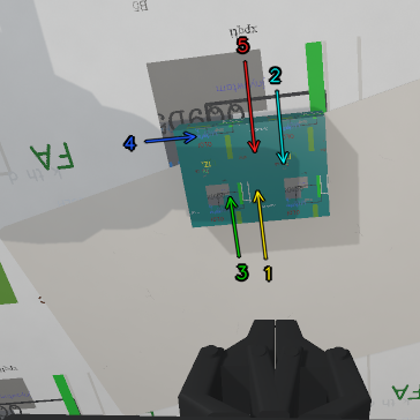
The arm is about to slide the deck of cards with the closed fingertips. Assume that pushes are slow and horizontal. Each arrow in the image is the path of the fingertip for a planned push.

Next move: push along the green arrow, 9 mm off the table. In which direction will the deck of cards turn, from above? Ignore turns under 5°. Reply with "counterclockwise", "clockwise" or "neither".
clockwise
